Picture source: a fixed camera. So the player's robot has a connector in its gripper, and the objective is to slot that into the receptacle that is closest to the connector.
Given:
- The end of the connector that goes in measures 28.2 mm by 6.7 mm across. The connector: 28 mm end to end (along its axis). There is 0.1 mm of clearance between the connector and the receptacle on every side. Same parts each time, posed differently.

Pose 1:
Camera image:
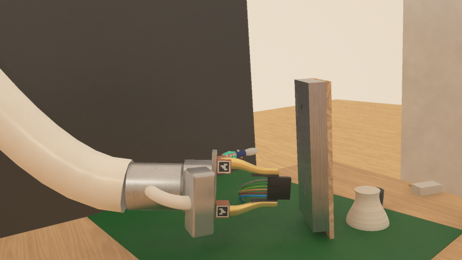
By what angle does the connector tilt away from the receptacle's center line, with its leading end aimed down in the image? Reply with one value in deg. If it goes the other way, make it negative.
+5

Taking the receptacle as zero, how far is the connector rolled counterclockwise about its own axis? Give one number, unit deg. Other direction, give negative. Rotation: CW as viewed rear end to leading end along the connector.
0

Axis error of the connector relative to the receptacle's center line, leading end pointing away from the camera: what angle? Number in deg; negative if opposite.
+2

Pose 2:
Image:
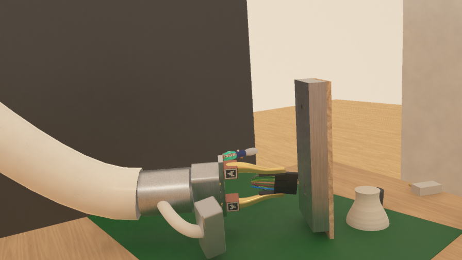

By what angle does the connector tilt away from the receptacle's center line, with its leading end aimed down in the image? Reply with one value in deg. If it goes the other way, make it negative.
+9

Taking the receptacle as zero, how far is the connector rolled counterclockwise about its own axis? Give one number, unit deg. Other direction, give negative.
-5

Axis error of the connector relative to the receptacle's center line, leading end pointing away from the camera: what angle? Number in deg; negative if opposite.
-6

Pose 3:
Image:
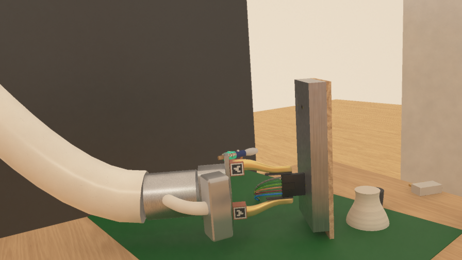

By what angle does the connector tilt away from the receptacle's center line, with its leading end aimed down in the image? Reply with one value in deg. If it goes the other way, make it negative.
0

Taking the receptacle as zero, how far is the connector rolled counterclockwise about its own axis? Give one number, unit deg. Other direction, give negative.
0

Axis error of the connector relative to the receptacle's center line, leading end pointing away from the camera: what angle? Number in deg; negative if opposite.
0

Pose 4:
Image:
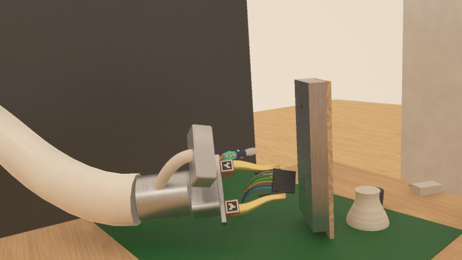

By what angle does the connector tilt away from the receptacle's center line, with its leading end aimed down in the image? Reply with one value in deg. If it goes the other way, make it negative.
+11

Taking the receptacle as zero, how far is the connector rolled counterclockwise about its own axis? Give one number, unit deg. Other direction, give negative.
+25

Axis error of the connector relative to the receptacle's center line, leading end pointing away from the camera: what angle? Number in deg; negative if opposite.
+4

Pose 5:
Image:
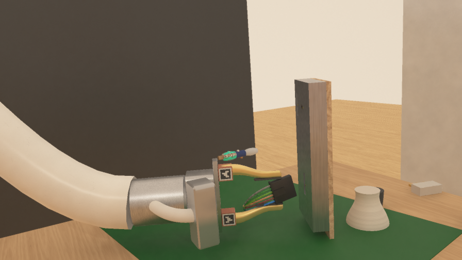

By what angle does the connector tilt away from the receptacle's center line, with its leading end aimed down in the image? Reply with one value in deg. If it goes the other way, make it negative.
-16

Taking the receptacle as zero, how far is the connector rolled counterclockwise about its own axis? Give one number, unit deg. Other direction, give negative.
0

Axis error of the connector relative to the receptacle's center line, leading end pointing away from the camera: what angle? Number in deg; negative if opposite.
+6

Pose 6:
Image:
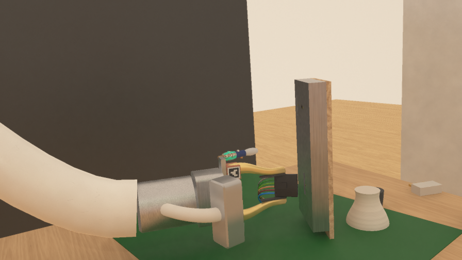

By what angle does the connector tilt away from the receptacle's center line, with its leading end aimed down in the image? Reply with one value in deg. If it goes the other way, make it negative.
+6

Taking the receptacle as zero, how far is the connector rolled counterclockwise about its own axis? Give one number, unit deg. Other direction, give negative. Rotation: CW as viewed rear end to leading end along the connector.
+12

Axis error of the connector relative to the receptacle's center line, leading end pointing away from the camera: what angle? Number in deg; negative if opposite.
-19

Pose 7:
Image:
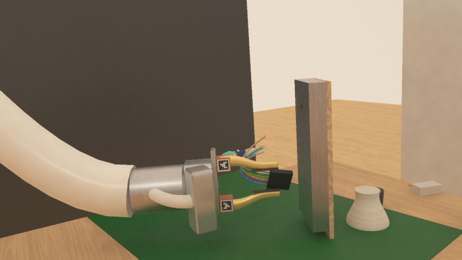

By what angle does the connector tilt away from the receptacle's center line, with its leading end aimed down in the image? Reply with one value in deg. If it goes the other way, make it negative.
+9

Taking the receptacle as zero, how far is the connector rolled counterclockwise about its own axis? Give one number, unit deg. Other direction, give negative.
-24

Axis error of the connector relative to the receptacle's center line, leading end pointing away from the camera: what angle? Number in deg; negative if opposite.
+3

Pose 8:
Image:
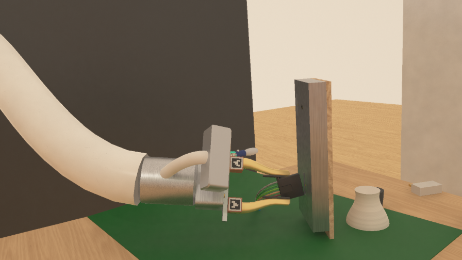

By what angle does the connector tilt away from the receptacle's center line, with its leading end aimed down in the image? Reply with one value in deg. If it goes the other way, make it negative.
-10

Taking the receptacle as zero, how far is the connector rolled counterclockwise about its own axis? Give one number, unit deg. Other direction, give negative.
+5

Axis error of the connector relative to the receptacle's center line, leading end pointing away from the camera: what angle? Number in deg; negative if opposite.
-2
